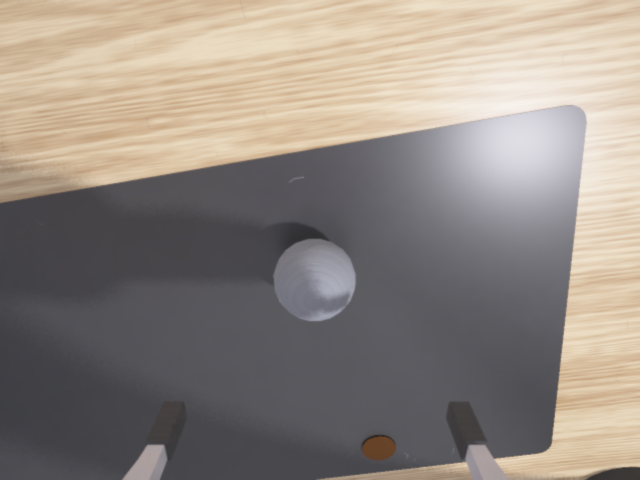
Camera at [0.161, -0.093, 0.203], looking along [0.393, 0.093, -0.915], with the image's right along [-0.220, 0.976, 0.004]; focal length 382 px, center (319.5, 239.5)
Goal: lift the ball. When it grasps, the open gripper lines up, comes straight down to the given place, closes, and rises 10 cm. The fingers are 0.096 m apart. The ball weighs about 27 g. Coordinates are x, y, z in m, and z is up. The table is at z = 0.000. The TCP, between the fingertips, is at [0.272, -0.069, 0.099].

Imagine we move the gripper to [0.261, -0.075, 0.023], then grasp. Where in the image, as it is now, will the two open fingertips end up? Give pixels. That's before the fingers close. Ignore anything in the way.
[221, 278] and [400, 278]

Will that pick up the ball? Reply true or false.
true
